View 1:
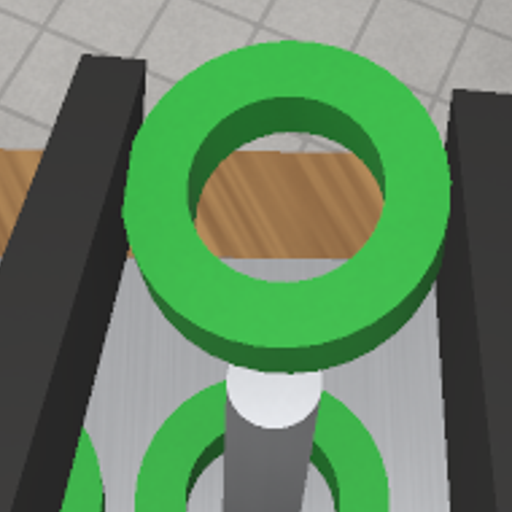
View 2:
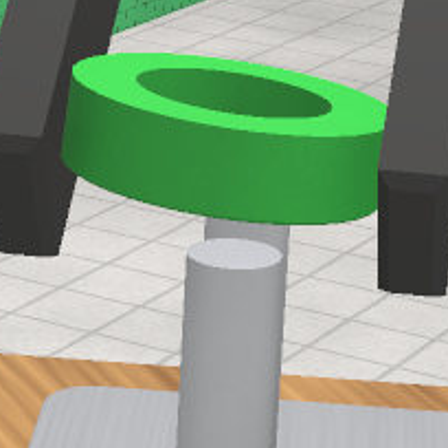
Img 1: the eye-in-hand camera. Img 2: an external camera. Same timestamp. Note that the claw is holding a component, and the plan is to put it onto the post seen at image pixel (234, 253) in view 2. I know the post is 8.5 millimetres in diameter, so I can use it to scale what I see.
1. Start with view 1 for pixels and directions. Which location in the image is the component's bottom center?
(290, 219)
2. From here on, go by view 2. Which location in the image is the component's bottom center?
(221, 178)
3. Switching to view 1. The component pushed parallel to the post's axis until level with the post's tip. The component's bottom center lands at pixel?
(285, 266)
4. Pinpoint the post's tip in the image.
(274, 380)
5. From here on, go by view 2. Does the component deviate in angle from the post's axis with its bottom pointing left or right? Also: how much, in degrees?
Left, 5.4 degrees
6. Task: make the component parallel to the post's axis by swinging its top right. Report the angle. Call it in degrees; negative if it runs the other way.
-5.4
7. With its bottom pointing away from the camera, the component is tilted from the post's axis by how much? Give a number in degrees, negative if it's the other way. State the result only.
-3.2
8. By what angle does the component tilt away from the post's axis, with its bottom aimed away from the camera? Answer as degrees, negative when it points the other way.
-3.2
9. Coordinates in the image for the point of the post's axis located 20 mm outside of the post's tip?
(246, 33)
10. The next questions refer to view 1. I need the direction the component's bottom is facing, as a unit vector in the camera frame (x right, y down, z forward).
[0.03, 0.51, 0.86]
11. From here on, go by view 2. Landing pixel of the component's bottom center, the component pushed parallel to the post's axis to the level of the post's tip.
(214, 293)
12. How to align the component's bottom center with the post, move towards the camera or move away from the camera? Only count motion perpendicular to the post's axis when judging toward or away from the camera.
Away
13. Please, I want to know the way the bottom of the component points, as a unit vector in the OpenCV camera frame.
[-0.14, 0.96, 0.22]
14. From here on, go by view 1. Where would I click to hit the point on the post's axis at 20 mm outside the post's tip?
(283, 293)
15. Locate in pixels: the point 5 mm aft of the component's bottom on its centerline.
(287, 197)
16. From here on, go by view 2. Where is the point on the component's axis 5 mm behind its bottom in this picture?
(229, 120)
